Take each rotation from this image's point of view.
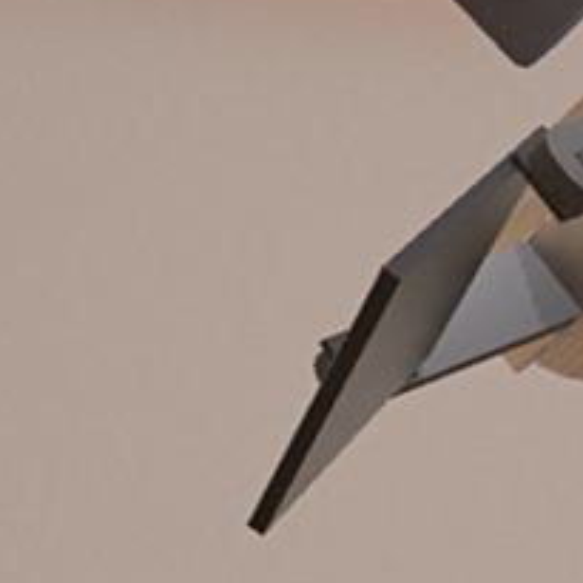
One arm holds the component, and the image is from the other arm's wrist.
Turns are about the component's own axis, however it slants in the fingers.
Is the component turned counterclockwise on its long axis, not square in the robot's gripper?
yes

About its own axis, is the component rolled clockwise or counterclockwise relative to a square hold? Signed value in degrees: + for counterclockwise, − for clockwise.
15.2
